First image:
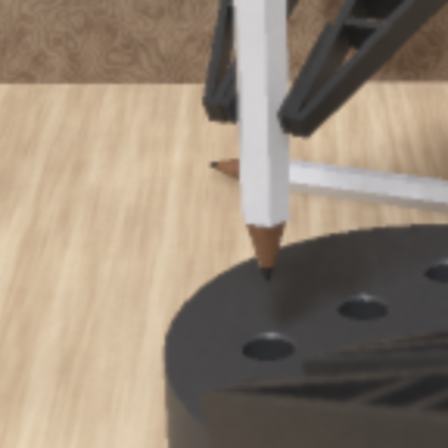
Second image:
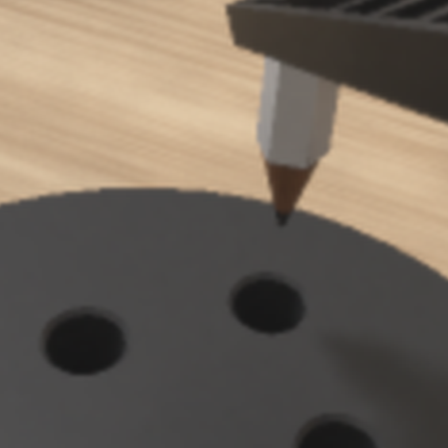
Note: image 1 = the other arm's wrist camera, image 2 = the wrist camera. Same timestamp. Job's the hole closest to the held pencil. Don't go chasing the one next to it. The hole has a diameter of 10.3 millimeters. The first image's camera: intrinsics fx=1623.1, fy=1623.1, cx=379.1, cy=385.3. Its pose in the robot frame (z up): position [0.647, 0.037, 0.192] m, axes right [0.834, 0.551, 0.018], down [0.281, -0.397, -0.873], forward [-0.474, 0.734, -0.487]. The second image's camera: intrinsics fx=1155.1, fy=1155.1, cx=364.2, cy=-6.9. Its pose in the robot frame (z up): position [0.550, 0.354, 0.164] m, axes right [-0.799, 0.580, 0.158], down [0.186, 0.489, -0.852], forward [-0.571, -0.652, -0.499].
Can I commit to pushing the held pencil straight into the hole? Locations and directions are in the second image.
Yes. It's lined up and straight, so slide it straight in.

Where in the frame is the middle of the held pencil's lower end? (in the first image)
[267, 279]

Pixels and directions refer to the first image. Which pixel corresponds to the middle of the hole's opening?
[268, 346]

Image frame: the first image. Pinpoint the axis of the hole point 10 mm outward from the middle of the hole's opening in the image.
[267, 300]

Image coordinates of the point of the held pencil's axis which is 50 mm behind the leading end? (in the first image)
[260, 25]

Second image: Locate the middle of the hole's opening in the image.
[270, 302]

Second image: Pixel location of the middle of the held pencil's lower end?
[281, 224]

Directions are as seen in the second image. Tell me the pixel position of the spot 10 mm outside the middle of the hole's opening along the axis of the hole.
[278, 249]

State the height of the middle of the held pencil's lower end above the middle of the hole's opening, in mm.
14.5 mm

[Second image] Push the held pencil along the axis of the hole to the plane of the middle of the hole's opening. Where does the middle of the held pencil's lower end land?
[269, 302]

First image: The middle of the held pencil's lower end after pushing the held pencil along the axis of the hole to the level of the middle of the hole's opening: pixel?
[268, 346]

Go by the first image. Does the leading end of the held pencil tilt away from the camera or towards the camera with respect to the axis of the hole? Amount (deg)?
away, 1 deg

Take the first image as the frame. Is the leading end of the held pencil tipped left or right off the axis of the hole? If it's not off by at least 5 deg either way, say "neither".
neither

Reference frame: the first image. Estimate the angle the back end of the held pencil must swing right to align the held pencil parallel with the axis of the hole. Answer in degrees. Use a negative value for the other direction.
1
